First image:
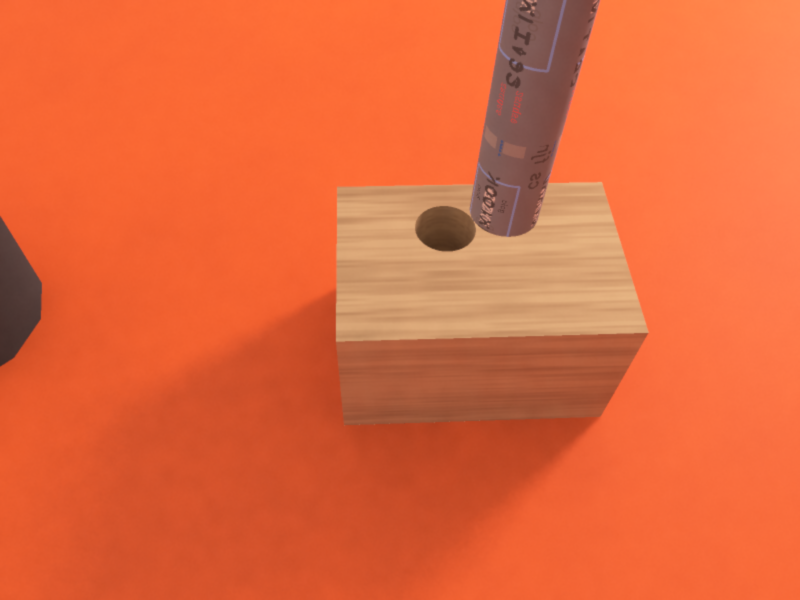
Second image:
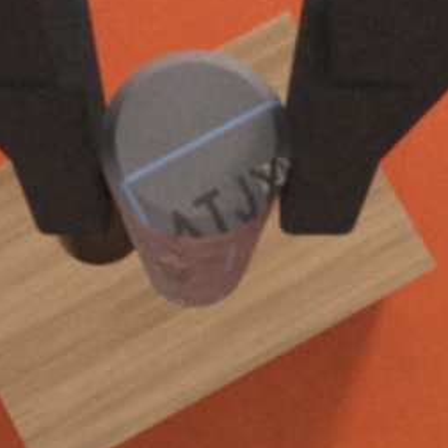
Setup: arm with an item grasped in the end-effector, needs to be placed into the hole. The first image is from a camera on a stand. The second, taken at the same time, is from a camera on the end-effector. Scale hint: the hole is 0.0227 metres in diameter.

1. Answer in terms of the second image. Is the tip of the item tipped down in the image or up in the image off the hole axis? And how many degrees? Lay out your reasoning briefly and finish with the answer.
Tip at (195, 256)
50 mm back along its center line: (195, 219)
If it were straight, that would be at (194, 231)
The difference has a component of 12.2 px up in the image
At about 6.01 px/mm, that's 12.2 / 6.01 = 2.0 mm
Its tail end leans asin(2.0 / 50) = 2° that way, so its tip points down in the image
=> Down, 2 degrees
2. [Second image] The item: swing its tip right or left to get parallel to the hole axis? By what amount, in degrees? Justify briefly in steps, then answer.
Tip at (195, 256)
50 mm back along its center line: (195, 219)
If it were straight, that would be at (194, 231)
The difference has a component of 1.4 px right
At about 6.07 px/mm, that's 1.4 / 6.07 = 0.2 mm
Its tail end leans asin(0.2 / 50) = 0° that way
=> 0 degrees
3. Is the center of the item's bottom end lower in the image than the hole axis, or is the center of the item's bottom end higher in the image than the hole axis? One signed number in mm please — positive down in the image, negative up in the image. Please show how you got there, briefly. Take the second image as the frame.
Tip at (195, 256), hole at (99, 217)
Gap along the axis ≈ 28.6 mm
Pushed straight in, it lands at (196, 265)
Its miss has a component of 47.8 px down in the image
Scale that way ≈ 4.2 px/mm
Offset = 47.8 / 4.2 = 11.4 mm
=> 11.4
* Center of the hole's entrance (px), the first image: (445, 228)
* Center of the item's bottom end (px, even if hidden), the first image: (502, 216)
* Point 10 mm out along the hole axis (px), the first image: (447, 209)
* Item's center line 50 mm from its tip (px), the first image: (533, 81)
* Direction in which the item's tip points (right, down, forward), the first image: [-0.05, 0.62, 0.79]
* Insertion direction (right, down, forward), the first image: [-0.02, 0.59, 0.81]
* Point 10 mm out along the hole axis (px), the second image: (95, 212)
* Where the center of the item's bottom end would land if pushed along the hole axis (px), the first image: (491, 271)
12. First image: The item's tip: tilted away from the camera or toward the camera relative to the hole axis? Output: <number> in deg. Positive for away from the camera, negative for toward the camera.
-2
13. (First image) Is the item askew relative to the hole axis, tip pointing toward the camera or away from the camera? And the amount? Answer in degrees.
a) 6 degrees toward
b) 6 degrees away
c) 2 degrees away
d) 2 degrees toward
d
